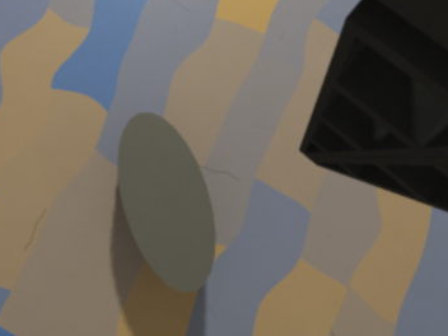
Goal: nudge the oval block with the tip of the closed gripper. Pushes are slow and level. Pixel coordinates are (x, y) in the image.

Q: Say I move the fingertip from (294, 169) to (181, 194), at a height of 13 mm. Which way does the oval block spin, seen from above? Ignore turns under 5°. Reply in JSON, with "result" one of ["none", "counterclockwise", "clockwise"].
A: {"result": "none"}
